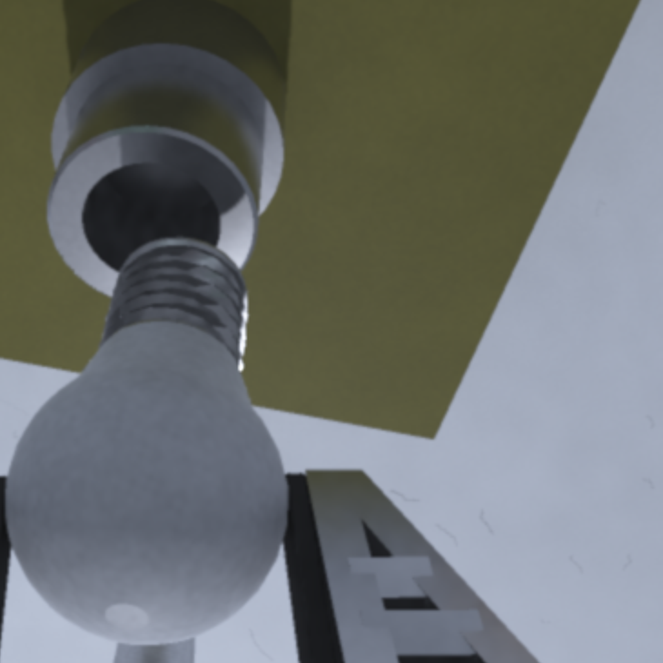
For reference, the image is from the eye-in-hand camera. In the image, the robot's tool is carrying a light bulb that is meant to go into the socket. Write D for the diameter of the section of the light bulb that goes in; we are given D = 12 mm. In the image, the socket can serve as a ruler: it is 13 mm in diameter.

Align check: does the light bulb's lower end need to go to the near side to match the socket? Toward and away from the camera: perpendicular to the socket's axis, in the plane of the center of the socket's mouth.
Yes
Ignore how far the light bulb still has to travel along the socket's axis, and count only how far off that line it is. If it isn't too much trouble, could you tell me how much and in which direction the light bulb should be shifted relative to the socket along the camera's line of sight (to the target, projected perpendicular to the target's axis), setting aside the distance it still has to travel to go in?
2 mm toward the camera
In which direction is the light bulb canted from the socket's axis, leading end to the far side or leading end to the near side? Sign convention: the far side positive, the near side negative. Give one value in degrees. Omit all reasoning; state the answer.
-1
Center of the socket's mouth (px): (150, 225)
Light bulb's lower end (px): (182, 289)
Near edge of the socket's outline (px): (161, 164)
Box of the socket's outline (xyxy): [81, 163, 220, 281]
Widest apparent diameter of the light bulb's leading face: 129 px
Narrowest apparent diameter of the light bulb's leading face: 102 px
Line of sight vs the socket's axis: 34°
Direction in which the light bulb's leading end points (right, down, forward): [0.13, -0.67, 0.73]
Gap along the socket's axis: 7 mm
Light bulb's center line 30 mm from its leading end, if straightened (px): (138, 553)
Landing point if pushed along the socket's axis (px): (188, 247)
